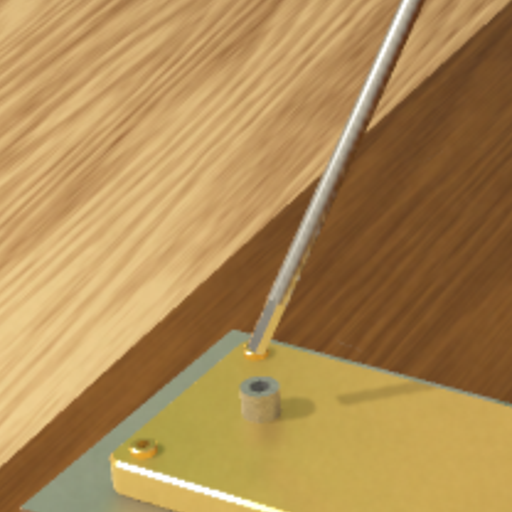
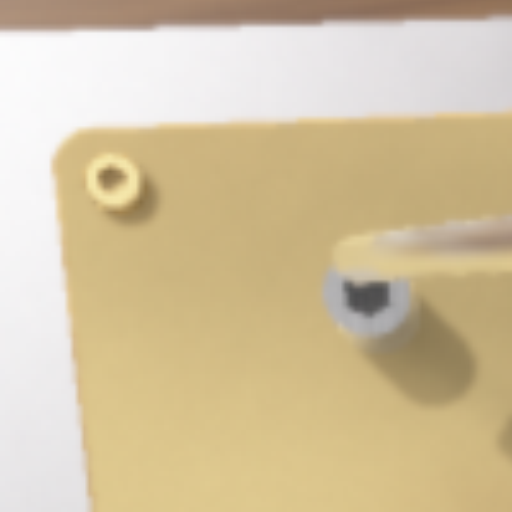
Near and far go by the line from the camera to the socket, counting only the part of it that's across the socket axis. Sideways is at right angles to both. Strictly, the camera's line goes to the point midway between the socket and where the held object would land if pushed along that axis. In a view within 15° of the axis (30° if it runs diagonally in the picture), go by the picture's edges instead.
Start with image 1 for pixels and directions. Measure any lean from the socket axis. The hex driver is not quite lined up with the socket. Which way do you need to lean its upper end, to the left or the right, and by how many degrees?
To the left, 28°
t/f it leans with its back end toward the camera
false
